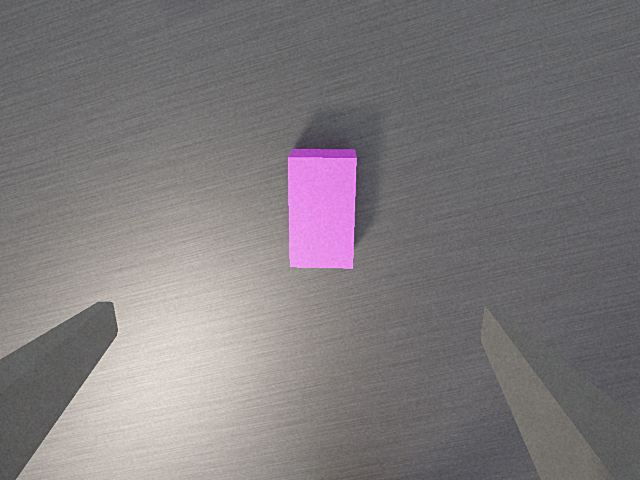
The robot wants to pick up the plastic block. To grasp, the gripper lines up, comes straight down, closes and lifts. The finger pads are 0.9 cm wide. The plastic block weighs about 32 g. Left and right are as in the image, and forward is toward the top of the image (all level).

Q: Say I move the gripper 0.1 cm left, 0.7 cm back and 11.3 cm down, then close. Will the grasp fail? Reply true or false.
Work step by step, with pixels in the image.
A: Open fingertips: (223, 208) and (410, 210)
Their height above the table: 1.7 cm
Way in: clear.
The fingers overlap it by 0.5 cm from their tips.
Width at the pads: 2.9 cm
Once gripped, the pads press on it head-on.
Weight: about 32 g
Center of mass: (322, 208), 0.1 cm horizontally from the middle of where it's gripped
The pads can hold that.
Answer: false
